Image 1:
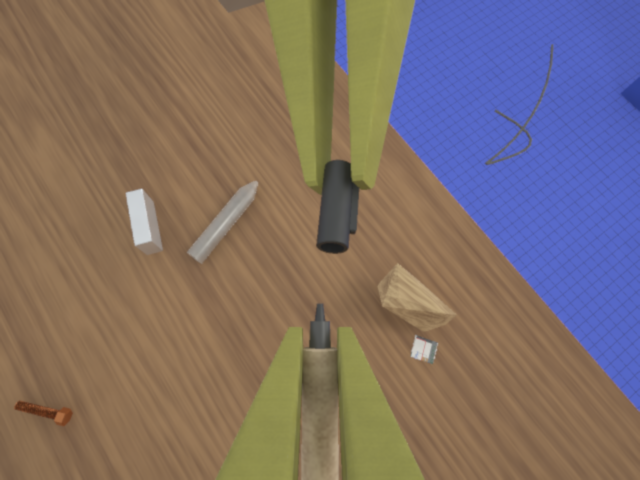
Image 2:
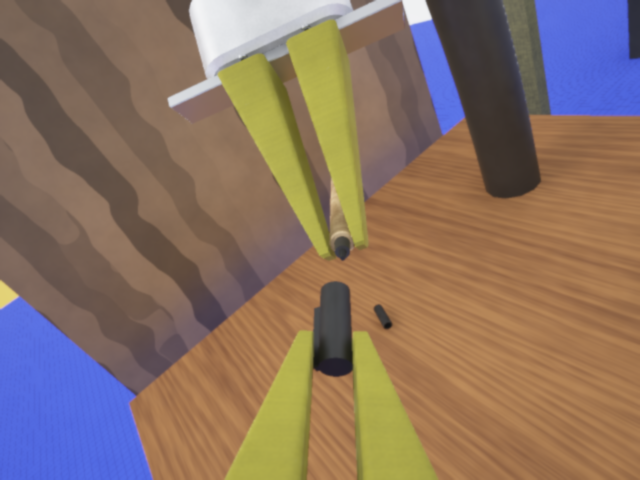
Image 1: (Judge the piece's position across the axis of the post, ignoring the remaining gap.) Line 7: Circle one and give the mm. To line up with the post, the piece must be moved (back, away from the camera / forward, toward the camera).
Forward, toward the camera, 2.3 mm
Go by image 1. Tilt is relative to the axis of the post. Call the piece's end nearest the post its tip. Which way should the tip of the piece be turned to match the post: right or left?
Right
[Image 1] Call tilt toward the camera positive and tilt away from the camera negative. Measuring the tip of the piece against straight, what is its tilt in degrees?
+15°
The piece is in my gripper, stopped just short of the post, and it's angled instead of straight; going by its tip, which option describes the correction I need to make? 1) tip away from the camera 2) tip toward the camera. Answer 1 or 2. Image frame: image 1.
1
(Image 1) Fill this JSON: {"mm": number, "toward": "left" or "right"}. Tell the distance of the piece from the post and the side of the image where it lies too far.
{"mm": 4.3, "toward": "right"}
